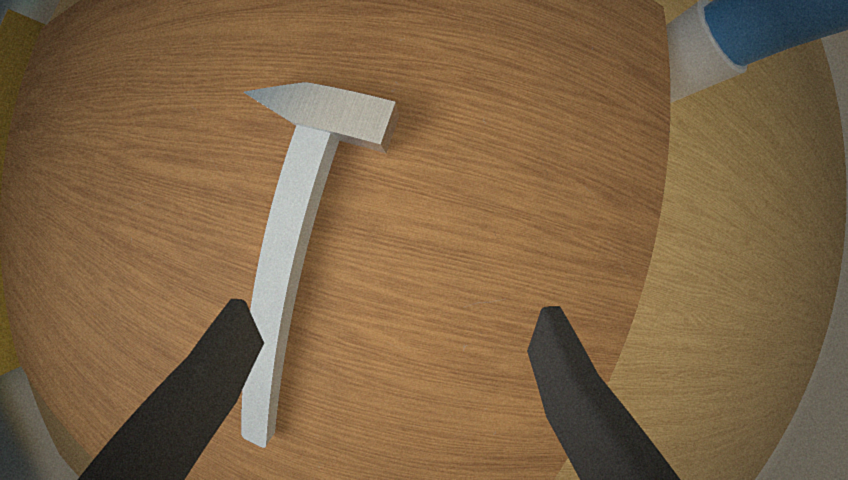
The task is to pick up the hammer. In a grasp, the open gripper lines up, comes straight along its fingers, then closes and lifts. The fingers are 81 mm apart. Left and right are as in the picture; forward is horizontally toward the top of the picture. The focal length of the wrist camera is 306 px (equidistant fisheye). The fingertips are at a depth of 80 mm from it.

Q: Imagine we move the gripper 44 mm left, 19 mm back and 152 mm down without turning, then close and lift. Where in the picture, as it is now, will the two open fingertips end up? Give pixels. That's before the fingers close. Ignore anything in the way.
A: (307, 278) and (407, 281)

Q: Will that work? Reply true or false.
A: false

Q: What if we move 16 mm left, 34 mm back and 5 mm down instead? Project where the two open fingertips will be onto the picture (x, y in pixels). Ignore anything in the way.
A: (243, 400) and (469, 421)

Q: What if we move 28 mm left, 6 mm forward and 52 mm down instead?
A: (260, 271) and (430, 276)

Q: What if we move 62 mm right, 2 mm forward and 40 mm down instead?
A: (453, 289) and (625, 283)

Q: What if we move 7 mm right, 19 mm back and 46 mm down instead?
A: (326, 330) and (510, 333)

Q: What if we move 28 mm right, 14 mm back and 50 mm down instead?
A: (374, 319) and (552, 316)

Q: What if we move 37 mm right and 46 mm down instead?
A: (392, 291) and (575, 288)

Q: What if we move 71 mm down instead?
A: (326, 277) and (486, 279)

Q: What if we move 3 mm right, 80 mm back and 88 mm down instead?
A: (350, 394) and (478, 396)
